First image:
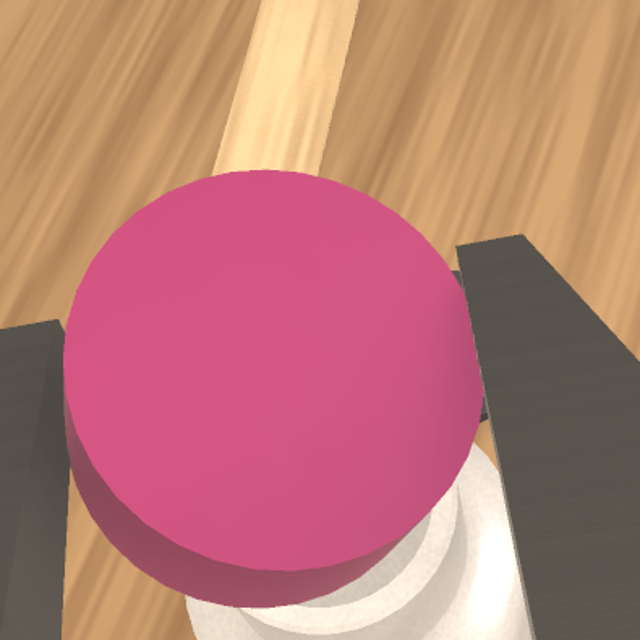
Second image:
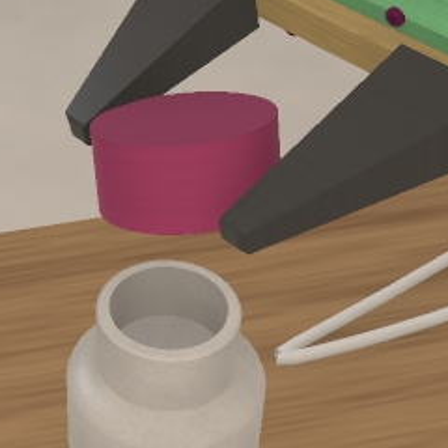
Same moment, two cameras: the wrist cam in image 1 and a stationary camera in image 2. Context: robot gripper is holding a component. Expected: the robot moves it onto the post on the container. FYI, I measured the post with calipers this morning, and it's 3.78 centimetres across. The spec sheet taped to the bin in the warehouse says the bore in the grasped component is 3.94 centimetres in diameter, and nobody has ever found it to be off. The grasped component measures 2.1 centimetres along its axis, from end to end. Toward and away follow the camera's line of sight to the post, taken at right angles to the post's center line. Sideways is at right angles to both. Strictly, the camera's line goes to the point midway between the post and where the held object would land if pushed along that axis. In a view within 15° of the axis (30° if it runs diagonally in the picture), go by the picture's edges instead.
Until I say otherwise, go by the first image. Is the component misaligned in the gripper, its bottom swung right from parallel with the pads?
no
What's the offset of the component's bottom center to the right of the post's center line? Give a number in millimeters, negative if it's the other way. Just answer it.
-3.4
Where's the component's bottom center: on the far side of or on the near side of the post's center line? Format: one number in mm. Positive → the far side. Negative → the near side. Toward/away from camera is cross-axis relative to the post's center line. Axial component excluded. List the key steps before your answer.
The first image: bottom at (253, 418), post at (323, 498)
The second image: bottom at (189, 201), post at (168, 306)
Let g be the gap along the axis, d the offset away from the first image's camera, and s the offset to the right in the first image
s ≈ -3.4 mm
In the first image it looks 11.8 mm out along the axis: 0.38 g + 0.92 d + 0.02 s = 11.8
In the second image it looks 25.7 mm out along the axis: 0.72 g - 0.63 d + 0.31 s = 25.7
Solving: g = 35.6 mm, d = -1.8 mm
Answer: -1.8
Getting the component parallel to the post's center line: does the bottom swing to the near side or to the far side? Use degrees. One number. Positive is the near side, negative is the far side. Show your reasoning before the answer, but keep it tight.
Bottom at (253, 418)
20 mm back along its center line: (277, 360)
If it were straight, that would be at (214, 342)
The difference has a component of 38.7 px to the near side
At about 8.35 px/mm, that's 38.7 / 8.35 = 4.6 mm
Its top leans asin(4.6 / 20) = 13° that way, so its bottom points to the far side
Answer: 13
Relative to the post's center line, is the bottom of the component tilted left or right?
left
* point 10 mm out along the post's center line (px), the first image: (311, 472)
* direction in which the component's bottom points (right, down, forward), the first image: [-0.16, 0.42, 0.90]
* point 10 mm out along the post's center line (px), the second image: (169, 278)
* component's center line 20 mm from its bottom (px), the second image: (182, 121)
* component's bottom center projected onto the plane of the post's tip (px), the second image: (183, 307)
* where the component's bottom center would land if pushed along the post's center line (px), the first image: (307, 520)
